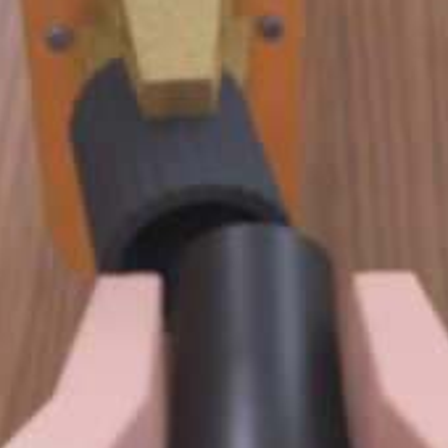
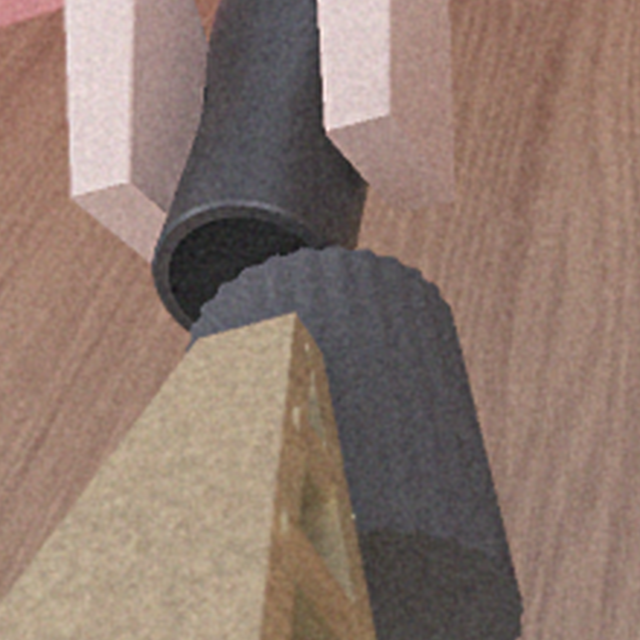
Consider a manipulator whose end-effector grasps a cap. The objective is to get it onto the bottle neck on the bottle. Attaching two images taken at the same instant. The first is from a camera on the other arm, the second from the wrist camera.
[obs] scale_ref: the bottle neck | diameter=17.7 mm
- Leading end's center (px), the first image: (198, 263)
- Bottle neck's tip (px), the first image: (253, 274)
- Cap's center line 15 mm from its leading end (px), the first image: (175, 182)
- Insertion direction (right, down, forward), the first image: [-0.01, 0.75, -0.66]
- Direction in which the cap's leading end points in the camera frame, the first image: [0.18, 0.63, -0.75]
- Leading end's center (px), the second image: (322, 349)
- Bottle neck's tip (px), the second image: (248, 283)
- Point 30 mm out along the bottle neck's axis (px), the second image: (175, 548)
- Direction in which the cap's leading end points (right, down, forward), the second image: [-0.11, -0.54, 0.84]
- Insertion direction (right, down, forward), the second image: [0.13, -0.49, 0.86]
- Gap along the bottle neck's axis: 5.4 mm
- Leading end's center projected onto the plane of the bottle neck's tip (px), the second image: (330, 307)
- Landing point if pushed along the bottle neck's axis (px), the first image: (198, 300)
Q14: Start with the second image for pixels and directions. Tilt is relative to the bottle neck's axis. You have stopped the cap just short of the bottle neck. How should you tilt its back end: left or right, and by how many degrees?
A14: Left, 14°
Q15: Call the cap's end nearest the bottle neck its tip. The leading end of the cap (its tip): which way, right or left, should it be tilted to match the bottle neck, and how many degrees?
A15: Right, 14°
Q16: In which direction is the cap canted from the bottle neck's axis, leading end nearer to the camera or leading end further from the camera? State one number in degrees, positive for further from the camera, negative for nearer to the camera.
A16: -1
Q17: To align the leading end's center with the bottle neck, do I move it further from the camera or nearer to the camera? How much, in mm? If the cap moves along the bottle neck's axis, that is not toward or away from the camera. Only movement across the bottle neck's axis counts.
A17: 0.6 mm nearer
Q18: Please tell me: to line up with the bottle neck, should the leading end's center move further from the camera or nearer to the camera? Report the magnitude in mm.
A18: 0.6 mm nearer
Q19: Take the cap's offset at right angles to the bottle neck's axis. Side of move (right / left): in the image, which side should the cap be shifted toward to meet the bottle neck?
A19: Left
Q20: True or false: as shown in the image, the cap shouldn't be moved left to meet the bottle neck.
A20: False
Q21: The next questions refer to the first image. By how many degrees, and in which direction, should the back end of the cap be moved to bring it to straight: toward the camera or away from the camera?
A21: 8°, toward the camera
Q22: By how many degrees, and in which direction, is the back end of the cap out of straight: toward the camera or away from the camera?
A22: 8°, away from the camera
